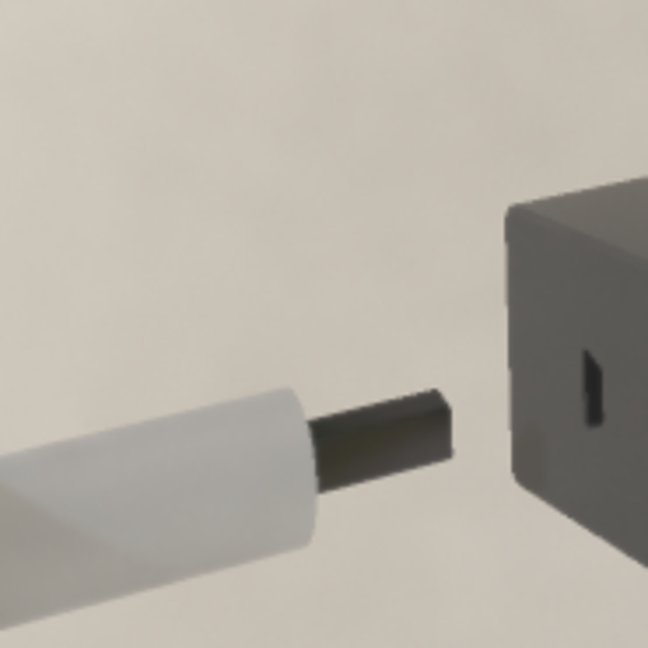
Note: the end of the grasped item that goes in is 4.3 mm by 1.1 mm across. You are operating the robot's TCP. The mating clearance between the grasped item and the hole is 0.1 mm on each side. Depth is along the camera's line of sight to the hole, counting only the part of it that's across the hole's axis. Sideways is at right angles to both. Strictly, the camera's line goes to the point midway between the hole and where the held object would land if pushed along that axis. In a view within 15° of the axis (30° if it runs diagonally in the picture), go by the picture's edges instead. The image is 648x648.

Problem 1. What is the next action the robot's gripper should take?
It's lined up and straight, so guide it straight in.
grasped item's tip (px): (445, 428)
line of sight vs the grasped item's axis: 58°
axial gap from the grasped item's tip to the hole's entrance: 9.6 mm
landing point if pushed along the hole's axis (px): (592, 391)
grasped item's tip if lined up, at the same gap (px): (445, 429)
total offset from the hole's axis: 0.1 mm
